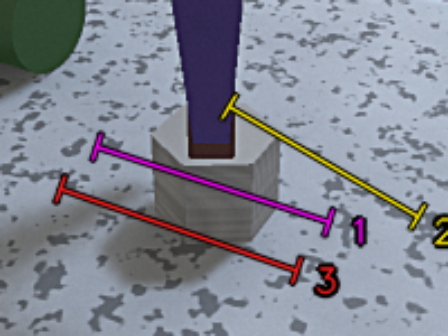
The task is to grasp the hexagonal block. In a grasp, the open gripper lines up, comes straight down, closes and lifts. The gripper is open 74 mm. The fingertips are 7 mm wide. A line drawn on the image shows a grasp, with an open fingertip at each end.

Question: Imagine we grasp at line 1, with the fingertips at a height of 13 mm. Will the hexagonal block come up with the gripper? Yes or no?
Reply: Yes
